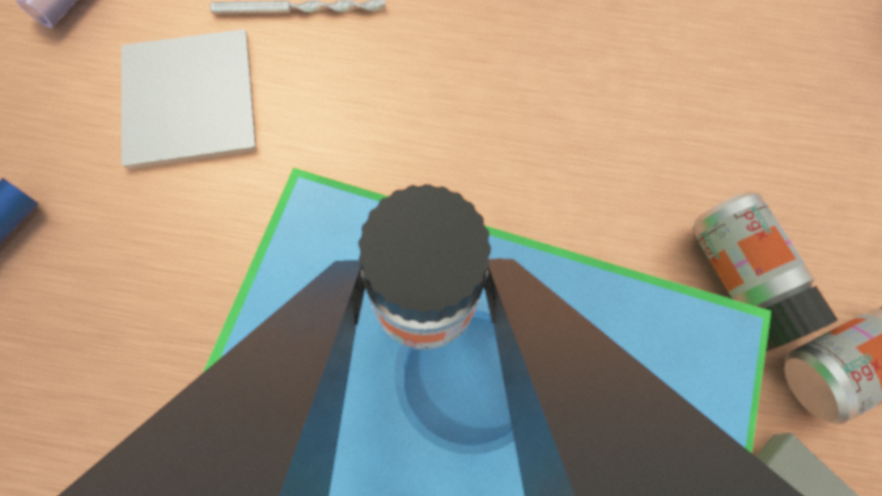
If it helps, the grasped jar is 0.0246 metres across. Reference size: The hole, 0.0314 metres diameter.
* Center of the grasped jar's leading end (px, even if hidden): [424, 299]
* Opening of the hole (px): [470, 373]
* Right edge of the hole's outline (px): [537, 373]
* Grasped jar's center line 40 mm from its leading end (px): [424, 256]
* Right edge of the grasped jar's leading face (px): [466, 299]
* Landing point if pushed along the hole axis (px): [424, 299]
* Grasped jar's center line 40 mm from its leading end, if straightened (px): [424, 248]
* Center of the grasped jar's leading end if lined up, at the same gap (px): [470, 373]
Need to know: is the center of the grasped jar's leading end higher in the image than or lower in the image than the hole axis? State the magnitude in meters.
Higher, 0.018 m
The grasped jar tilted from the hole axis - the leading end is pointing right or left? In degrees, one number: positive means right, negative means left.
0
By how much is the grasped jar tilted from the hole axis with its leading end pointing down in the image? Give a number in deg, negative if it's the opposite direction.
-2
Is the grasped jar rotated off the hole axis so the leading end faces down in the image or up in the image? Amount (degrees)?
Up, 2°
